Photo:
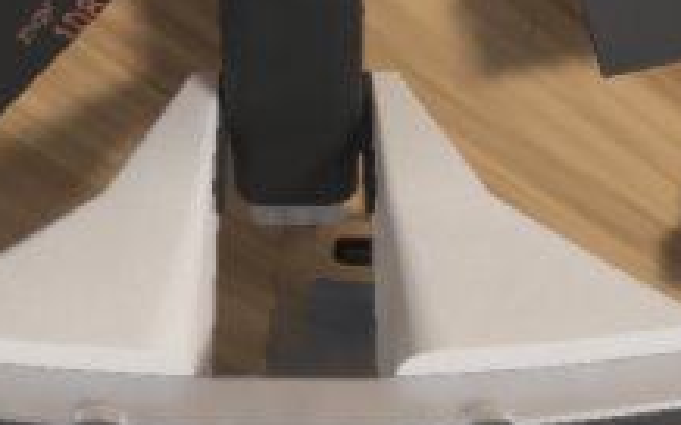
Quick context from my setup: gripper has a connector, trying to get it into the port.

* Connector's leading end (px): (298, 211)
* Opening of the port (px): (378, 251)
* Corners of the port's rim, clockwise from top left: (334, 234), (423, 238), (423, 268), (332, 264)
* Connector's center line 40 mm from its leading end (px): (290, 16)
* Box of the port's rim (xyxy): [332, 234, 423, 268]
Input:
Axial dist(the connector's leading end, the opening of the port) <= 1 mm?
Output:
No
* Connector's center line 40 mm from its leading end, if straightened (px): (296, 19)
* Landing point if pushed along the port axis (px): (298, 248)
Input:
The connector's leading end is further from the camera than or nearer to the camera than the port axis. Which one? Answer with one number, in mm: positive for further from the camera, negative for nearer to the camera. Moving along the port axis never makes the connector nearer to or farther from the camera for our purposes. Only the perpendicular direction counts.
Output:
0
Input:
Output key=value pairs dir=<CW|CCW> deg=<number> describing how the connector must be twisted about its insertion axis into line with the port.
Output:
dir=CW deg=5
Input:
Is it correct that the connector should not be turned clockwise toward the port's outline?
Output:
No
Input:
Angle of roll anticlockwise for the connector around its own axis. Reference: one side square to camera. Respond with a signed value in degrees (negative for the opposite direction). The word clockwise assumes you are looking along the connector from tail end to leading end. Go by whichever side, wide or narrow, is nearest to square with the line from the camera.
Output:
-2
